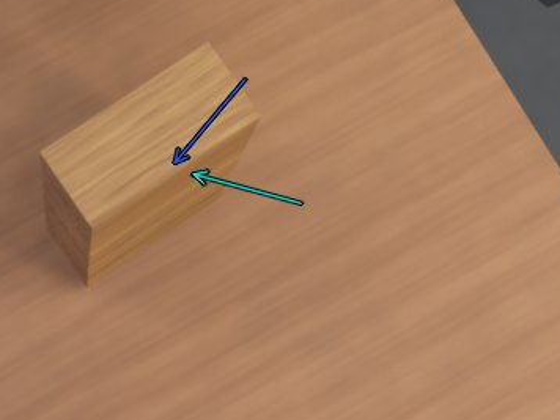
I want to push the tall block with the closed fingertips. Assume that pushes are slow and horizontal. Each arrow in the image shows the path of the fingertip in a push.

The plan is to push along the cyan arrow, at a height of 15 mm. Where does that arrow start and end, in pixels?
From (301, 203) to (193, 174)

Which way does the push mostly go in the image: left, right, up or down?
left

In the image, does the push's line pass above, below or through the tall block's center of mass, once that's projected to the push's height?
Above it

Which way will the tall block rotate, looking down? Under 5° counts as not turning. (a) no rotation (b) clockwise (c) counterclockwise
c
